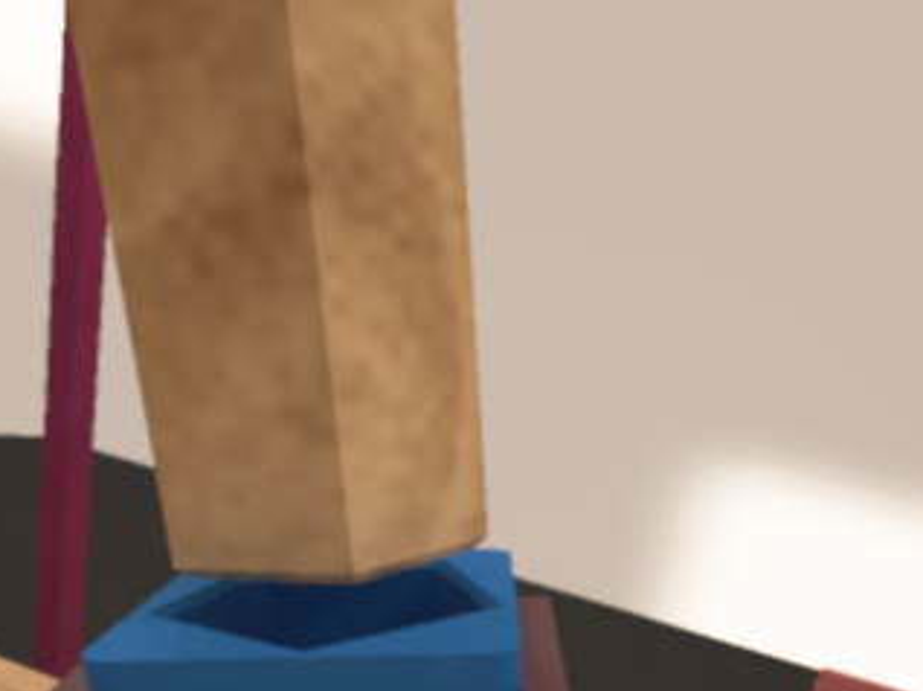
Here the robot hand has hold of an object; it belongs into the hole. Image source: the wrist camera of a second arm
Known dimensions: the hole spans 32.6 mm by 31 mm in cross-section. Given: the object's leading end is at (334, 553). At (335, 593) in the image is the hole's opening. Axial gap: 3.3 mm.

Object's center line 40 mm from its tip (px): (280, 116)
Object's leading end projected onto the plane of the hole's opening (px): (337, 584)

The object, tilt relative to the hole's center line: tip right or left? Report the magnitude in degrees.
Right, 2°

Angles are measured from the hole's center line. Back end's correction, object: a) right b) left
a

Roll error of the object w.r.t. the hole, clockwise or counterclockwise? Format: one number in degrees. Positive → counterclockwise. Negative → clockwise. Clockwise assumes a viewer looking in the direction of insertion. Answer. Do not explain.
16

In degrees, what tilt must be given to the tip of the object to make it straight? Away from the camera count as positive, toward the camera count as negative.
+2°

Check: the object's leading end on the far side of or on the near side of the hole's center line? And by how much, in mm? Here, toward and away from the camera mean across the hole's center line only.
Far side, 4.0 mm
